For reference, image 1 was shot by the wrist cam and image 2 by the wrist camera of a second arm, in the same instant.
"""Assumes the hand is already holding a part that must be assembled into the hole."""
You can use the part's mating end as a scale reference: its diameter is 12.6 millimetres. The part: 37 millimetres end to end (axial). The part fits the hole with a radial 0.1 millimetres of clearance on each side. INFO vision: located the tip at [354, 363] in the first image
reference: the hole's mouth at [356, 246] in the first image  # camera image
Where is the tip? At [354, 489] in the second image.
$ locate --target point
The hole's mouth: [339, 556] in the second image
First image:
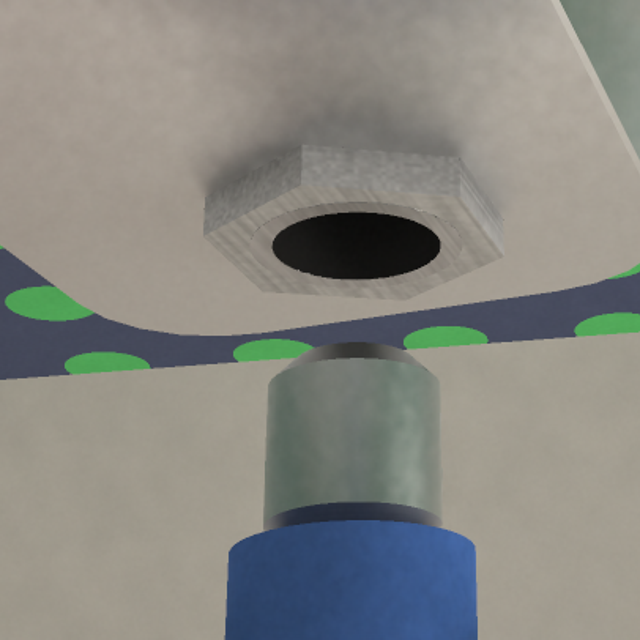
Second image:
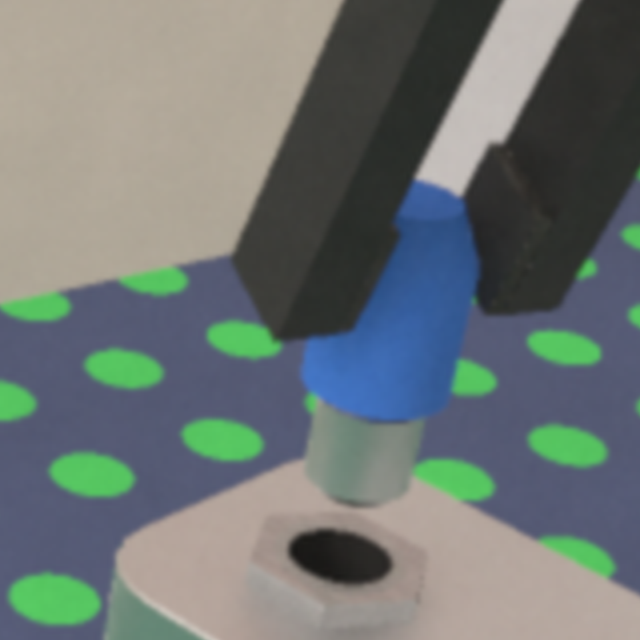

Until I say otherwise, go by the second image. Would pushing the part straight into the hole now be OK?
Yes. It's lined up and straight, so guide it straight in.
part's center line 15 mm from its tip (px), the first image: [352, 568]
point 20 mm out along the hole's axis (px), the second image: [370, 409]
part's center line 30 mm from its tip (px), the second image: [402, 255]
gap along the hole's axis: 9.3 mm
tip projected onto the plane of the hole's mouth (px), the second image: [340, 556]
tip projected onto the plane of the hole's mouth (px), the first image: [355, 246]

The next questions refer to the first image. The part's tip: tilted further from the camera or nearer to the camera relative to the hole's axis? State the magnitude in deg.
0 degrees
